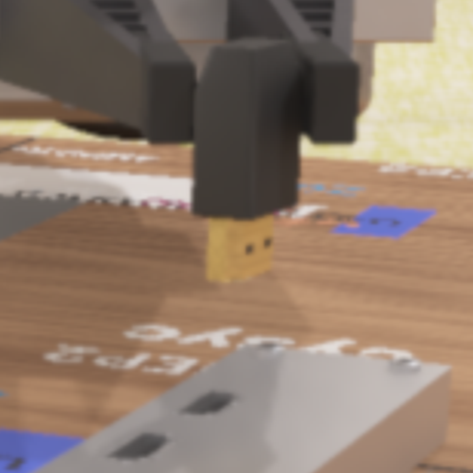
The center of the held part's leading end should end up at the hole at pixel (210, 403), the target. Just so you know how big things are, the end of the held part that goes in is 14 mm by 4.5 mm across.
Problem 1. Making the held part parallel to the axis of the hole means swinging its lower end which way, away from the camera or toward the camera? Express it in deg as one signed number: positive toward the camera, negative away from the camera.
-1
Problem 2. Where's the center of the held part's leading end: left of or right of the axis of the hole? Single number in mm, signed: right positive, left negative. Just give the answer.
3.6
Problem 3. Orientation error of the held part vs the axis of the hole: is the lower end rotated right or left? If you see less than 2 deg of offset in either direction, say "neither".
neither
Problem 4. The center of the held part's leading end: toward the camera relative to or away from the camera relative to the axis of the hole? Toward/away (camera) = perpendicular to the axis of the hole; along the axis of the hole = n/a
away
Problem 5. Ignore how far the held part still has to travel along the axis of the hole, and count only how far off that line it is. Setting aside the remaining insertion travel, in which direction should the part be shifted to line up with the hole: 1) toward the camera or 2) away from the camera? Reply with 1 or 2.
1
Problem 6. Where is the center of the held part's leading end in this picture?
(242, 274)
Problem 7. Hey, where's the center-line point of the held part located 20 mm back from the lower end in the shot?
(248, 132)
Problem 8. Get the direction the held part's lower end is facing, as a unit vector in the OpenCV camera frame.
[0.00, 0.96, 0.27]
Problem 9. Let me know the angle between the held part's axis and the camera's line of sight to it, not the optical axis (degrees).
79
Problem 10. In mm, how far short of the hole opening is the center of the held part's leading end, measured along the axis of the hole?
15.8 mm
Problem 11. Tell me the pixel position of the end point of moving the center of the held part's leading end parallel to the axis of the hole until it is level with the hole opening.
(237, 383)
